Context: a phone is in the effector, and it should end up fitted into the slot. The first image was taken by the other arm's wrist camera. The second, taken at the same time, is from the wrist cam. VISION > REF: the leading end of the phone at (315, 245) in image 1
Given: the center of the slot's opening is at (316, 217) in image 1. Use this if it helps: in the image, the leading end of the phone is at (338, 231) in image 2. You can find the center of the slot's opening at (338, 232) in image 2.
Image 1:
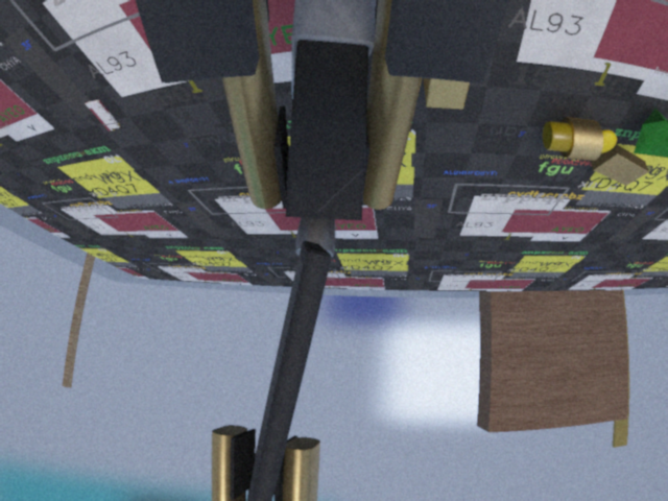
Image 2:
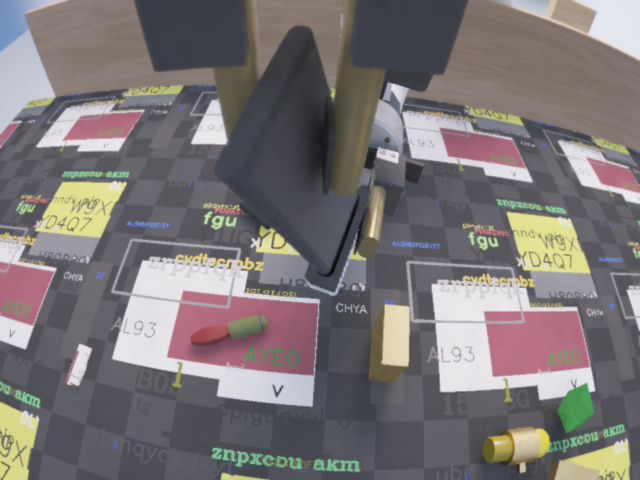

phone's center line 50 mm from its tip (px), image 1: (283, 379)
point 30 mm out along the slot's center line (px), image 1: (312, 305)
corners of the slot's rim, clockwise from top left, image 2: (345, 188), (362, 194), (331, 279), (313, 272)
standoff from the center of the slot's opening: 10 mm
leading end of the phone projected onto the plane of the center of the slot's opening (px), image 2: (337, 235)
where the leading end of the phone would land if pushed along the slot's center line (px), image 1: (316, 217)
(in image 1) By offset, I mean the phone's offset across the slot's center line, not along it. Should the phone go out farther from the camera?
No
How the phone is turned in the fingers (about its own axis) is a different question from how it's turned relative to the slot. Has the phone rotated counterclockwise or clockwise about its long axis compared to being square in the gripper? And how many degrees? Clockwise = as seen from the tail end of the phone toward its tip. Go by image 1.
clockwise, 22°
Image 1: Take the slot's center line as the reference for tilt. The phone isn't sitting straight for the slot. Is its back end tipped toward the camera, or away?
Toward
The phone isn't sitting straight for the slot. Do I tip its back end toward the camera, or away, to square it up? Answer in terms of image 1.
Away
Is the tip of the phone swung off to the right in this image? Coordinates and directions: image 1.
Yes.
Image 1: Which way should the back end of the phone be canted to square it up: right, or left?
It should be canted right.
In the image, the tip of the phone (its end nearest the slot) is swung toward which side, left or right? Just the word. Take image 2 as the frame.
right
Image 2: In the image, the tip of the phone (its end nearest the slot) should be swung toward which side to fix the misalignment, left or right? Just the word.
left
